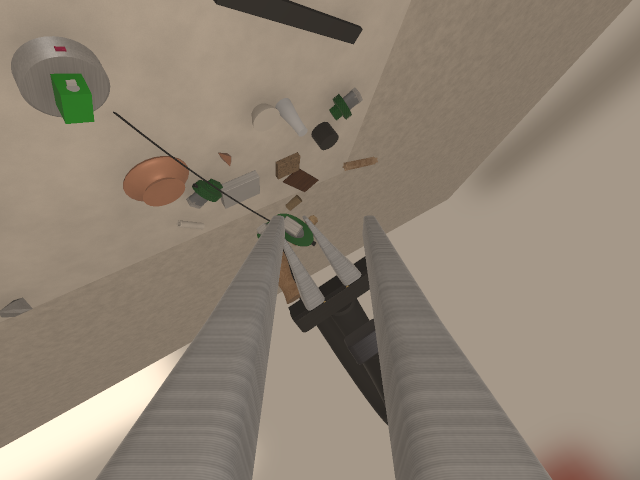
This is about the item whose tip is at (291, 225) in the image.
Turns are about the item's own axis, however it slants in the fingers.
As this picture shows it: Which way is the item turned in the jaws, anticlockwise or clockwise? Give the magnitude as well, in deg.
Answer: 23° anticlockwise
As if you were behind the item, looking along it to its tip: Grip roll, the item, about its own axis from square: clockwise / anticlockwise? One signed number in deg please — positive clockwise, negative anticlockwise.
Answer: 23
